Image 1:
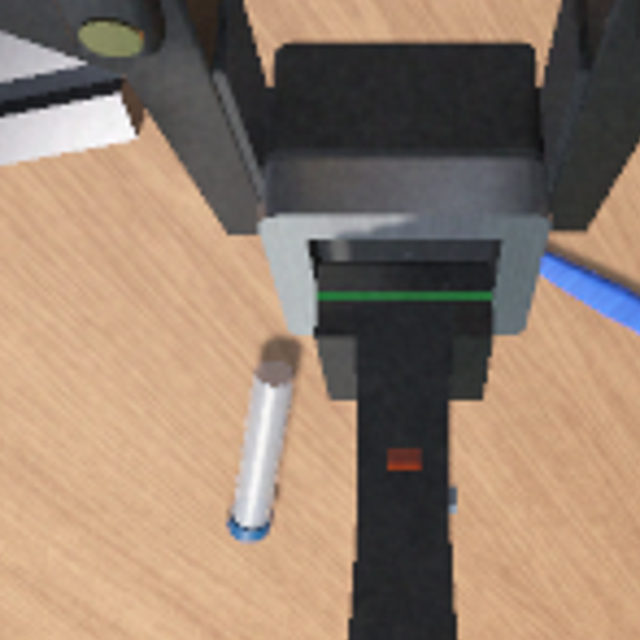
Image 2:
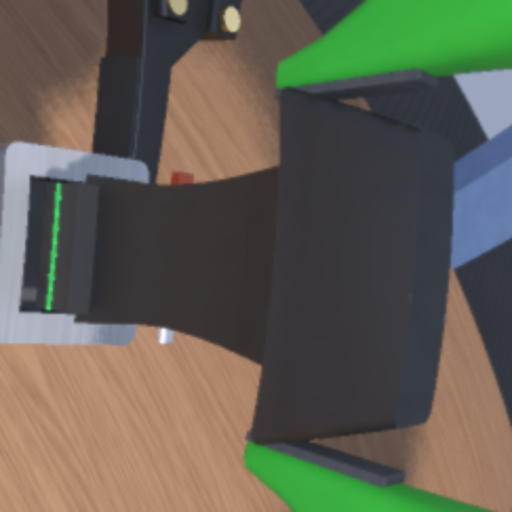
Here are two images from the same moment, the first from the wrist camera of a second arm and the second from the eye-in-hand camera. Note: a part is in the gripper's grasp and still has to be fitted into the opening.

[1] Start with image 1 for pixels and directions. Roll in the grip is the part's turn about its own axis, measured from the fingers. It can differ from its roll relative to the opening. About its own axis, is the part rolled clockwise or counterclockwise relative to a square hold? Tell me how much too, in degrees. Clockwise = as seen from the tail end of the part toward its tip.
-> 0°

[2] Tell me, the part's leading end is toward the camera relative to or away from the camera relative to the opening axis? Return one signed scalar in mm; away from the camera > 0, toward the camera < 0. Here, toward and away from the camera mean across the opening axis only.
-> 0.0

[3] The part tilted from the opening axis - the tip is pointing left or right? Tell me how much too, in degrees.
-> 0°

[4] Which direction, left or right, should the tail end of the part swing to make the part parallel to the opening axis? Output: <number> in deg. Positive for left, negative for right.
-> 0
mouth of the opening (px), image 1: x=405, y=283
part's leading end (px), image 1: x=405, y=297
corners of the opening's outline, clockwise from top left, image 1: x=305, y=239, x=502, y=238, x=489, y=320, x=323, y=321
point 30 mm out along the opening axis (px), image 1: x=404, y=555
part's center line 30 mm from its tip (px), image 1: x=404, y=574
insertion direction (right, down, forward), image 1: [0.01, -0.87, 0.49]
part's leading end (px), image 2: x=83, y=248
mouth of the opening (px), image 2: x=77, y=248
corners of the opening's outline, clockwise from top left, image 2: x=30, y=174, x=128, y=188, x=117, y=316, x=18, y=312
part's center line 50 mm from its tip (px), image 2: x=348, y=272
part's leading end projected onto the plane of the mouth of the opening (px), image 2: x=77, y=248
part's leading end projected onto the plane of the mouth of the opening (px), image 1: x=405, y=283
